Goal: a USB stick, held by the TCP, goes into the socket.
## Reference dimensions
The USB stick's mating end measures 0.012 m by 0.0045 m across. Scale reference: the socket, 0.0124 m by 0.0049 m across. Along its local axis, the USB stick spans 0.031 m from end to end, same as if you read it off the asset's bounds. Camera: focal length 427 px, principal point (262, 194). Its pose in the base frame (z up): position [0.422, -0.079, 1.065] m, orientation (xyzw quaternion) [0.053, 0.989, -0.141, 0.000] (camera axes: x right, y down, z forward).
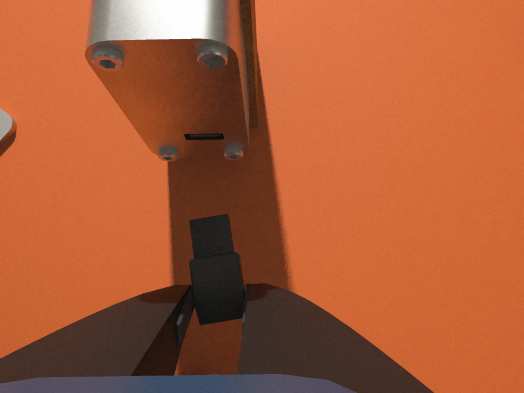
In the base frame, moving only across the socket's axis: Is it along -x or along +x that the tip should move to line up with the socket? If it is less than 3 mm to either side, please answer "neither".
neither

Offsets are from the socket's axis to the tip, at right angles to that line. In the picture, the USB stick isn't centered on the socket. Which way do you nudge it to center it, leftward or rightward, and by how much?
Leftward, 2.2 mm

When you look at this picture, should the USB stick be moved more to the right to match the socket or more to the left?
left

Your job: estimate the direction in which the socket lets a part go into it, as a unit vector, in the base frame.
[-0.09, -1.00, 0.00]

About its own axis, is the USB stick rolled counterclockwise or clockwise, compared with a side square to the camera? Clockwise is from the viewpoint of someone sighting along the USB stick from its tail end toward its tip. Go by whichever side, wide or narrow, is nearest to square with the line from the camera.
counterclockwise

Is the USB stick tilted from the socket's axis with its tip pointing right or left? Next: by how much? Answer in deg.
left, 9 degrees

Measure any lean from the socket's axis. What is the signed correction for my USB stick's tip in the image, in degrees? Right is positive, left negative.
9°

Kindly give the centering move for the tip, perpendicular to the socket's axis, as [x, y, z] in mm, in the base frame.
[1.8, -0.2, 2.4]

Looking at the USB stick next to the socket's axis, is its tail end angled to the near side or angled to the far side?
far side

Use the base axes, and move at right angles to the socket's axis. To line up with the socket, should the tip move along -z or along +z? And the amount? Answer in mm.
+z, 2.4 mm
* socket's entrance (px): (204, 136)
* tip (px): (209, 217)
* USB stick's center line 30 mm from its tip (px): (223, 317)
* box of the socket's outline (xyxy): [183, 133, 224, 140]
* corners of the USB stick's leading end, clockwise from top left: (188, 219), (227, 213), (229, 215), (191, 221)
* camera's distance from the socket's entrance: 13.9 cm
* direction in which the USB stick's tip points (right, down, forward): [-0.16, -0.97, 0.20]
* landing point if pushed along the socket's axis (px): (210, 139)
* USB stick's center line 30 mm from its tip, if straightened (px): (207, 319)
